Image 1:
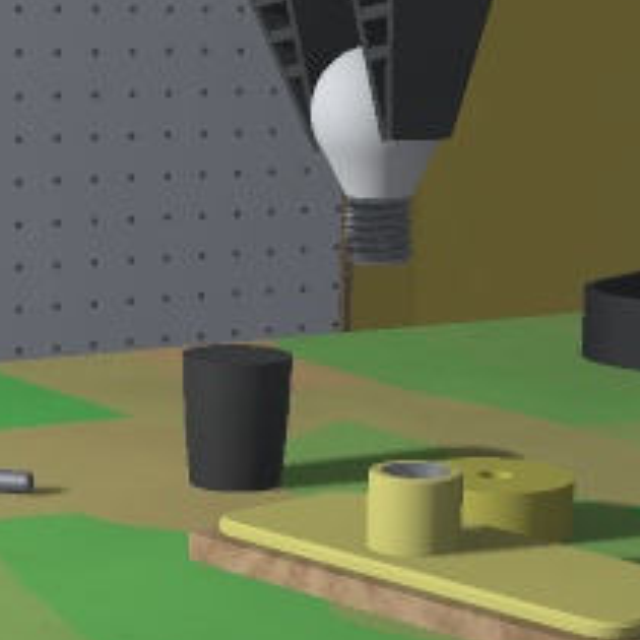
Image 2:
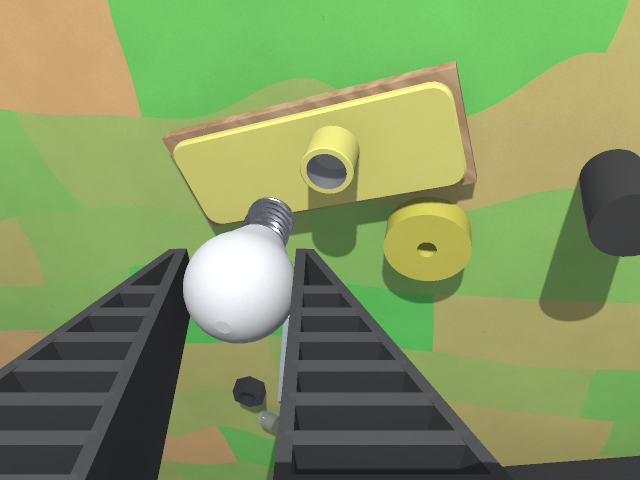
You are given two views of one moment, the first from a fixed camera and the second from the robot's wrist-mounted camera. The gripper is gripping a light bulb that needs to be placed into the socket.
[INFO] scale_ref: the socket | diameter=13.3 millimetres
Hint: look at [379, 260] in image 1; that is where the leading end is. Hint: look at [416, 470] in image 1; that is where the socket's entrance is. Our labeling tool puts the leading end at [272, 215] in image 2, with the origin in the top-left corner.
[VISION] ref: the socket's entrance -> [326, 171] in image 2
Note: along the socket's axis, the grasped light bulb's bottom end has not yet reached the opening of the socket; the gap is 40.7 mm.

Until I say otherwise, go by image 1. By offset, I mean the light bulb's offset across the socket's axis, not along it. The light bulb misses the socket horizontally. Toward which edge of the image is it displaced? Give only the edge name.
left
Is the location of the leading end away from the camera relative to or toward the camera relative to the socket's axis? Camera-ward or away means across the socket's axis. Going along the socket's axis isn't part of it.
toward
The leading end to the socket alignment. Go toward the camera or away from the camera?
away
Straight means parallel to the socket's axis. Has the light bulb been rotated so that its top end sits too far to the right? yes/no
no
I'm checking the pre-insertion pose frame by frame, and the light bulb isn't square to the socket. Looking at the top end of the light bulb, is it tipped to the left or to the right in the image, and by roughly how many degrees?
To the left, about 2°
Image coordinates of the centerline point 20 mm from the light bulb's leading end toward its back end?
[378, 149]
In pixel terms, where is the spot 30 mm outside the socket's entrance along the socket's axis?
[421, 311]
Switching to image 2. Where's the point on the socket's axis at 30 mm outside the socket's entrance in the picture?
[307, 229]
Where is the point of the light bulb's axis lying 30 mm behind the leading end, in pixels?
[235, 298]
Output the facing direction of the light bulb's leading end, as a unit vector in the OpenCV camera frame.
[0.17, -0.62, 0.77]
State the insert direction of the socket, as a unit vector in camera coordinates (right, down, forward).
[0.18, -0.65, 0.74]
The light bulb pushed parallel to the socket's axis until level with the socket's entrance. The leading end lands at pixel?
[306, 136]
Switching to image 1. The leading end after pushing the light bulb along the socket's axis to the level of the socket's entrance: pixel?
[373, 482]
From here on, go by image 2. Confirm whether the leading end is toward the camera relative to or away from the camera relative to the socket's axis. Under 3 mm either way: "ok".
toward
